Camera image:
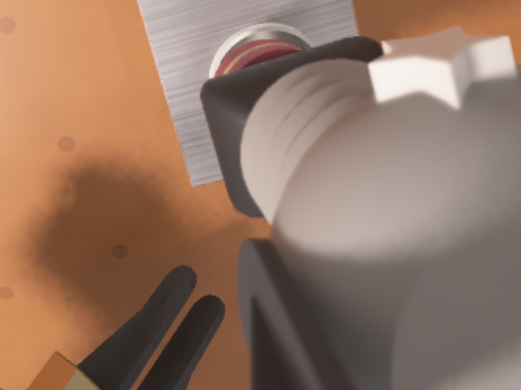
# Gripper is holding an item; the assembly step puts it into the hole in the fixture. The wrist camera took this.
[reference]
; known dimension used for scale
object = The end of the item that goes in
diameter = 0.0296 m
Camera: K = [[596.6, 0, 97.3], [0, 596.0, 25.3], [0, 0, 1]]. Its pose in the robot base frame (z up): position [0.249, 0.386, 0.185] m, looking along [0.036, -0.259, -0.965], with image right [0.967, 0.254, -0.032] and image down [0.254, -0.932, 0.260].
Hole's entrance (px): [268, 81]

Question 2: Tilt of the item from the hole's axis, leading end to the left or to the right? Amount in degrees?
3° left
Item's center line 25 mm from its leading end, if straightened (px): [285, 128]
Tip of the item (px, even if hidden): [261, 89]
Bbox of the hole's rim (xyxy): [215, 30, 322, 130]

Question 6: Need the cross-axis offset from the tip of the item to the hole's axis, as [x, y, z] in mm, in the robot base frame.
[3.6, 1.0, 0.0]

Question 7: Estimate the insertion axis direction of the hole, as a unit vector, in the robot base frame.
[0.00, 0.00, -1.00]
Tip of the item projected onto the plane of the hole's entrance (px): [255, 81]

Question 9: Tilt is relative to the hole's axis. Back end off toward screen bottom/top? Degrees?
Toward screen top, 7°

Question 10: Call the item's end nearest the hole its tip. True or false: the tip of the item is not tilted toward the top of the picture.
True
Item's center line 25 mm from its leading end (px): [292, 115]
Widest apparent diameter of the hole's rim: 109 px
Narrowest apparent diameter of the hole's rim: 98 px
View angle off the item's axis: 21°
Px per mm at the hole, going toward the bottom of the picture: 3.3
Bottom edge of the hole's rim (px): [265, 130]
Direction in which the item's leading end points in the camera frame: [-0.02, -0.14, 0.99]
